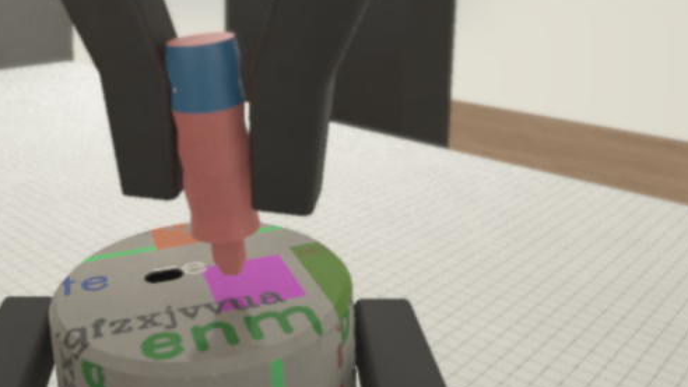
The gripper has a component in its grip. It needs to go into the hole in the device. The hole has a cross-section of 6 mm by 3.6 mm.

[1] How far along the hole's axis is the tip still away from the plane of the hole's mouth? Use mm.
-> 2 mm
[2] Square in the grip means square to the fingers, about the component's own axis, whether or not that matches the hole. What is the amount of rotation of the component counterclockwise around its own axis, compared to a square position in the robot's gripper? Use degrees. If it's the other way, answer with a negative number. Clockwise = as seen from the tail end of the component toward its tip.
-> 0
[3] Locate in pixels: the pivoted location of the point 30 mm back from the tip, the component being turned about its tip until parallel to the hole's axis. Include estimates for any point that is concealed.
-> [217, 83]
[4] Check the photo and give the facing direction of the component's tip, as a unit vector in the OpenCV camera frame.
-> [0.12, 0.97, 0.19]
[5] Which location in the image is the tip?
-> [231, 272]
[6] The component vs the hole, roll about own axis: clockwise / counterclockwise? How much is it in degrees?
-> Clockwise, 31°
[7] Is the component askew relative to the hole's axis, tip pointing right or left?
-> Right
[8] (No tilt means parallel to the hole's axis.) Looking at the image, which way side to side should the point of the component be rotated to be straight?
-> Left
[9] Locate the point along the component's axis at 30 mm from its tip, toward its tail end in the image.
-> [206, 85]
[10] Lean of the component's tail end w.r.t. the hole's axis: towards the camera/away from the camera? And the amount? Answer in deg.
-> Towards, 1°
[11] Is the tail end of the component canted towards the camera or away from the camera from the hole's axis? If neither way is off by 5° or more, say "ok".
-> ok
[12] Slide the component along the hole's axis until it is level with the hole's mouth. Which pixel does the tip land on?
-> [232, 286]
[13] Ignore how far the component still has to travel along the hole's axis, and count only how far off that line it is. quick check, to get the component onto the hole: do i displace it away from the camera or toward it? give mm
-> away from the camera, 6 mm
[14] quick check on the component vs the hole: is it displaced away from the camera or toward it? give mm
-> toward the camera, 6 mm
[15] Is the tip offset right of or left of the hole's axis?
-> Right
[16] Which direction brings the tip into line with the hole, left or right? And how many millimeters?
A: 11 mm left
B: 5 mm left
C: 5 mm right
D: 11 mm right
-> A
